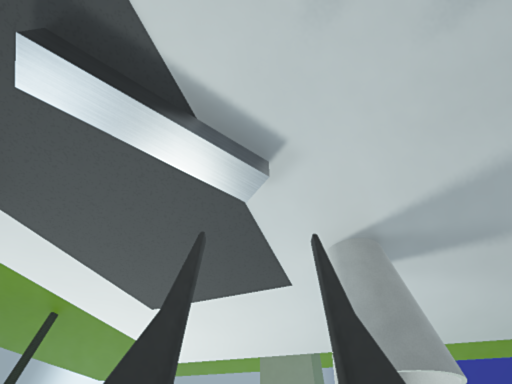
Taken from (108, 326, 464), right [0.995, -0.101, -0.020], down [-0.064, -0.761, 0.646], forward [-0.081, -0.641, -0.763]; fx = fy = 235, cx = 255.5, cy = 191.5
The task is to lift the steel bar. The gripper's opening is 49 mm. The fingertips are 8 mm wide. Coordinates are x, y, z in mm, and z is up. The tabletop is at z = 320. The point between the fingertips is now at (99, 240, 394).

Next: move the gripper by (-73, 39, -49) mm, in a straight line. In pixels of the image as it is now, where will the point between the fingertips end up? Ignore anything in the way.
(118, 125)

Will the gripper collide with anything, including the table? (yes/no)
no
